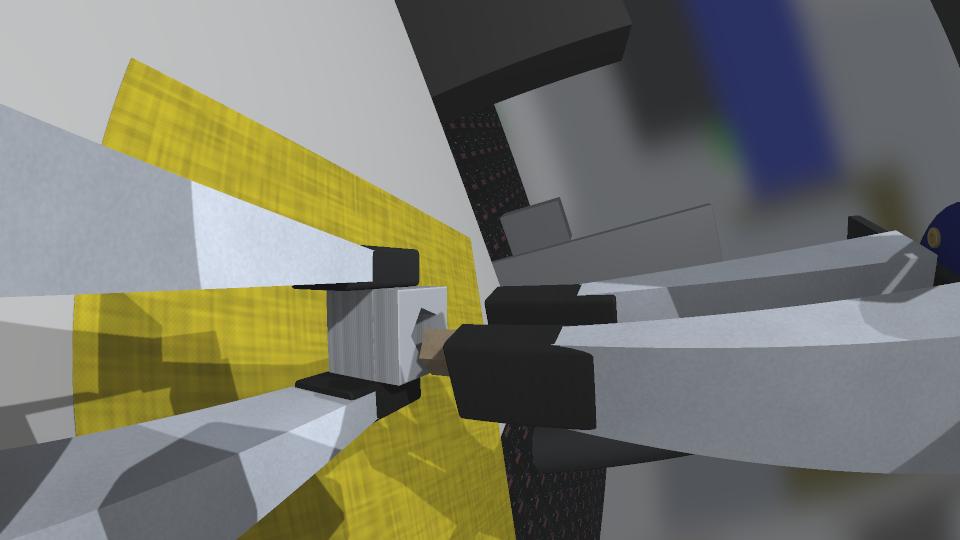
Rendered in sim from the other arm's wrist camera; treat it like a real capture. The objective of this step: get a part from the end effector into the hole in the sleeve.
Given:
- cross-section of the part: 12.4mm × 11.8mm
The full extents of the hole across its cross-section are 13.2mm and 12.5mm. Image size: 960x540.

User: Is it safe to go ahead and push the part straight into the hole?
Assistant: No. Swing the part's tail end 2° toward the bottom of the picture, pivoting on its tip. Twist it 10° clockwise, as seen from its tail end. Move the part 4 mm toward the top of the picture and 1 mm to the near side. Then slide it straight in.

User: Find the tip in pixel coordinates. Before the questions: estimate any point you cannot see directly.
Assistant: (432, 349)

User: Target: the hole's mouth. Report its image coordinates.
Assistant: (426, 332)

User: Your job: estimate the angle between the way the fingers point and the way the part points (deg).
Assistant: 0°

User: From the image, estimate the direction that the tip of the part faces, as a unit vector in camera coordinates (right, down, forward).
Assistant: [-0.90, 0.04, 0.43]

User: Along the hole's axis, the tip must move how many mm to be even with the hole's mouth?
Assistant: 2 mm

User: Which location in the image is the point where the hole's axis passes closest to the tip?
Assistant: (432, 333)

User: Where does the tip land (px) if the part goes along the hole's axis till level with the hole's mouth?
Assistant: (426, 348)
